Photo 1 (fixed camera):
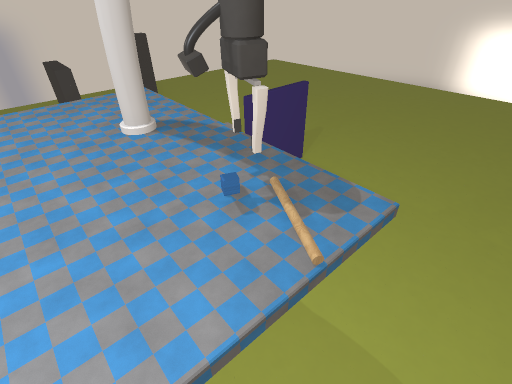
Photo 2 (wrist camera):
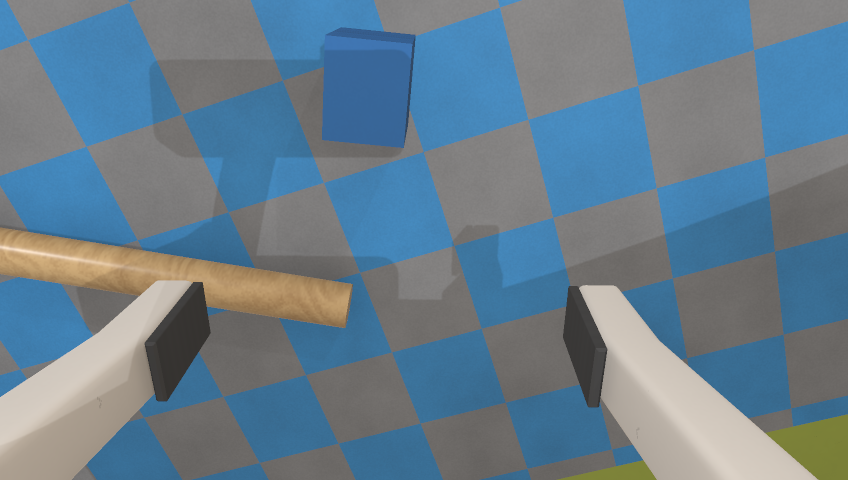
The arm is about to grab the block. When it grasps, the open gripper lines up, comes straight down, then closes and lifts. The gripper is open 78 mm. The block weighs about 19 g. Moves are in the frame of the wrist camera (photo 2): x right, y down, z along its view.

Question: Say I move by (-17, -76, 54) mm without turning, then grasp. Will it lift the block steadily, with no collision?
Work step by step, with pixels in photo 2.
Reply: Open fingertips: (216, 42) and (469, 43)
Their height above the table: 8 mm
Way in: clear.
The fingers overlap it by 23 mm from their tips.
Width at the pads: 24 mm
Once gripped, the pads press on it head-on.
Weight: about 19 g
Center of mass: (371, 84), 12 mm horizontally from the middle of where it's gripped
The pads can hold that.
Answer: Yes

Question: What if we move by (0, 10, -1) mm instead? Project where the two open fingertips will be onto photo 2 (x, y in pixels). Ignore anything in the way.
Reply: (206, 353) and (565, 357)

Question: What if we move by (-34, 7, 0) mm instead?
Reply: (50, 338) and (407, 343)

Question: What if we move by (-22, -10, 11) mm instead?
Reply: (134, 260) and (462, 264)

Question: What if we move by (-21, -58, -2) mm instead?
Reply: (108, 40) and (470, 42)

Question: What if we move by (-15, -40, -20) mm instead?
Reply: (89, 104) and (510, 107)

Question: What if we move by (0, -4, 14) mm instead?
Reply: (227, 284) and (551, 288)

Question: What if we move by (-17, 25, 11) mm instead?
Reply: (153, 409) and (484, 413)
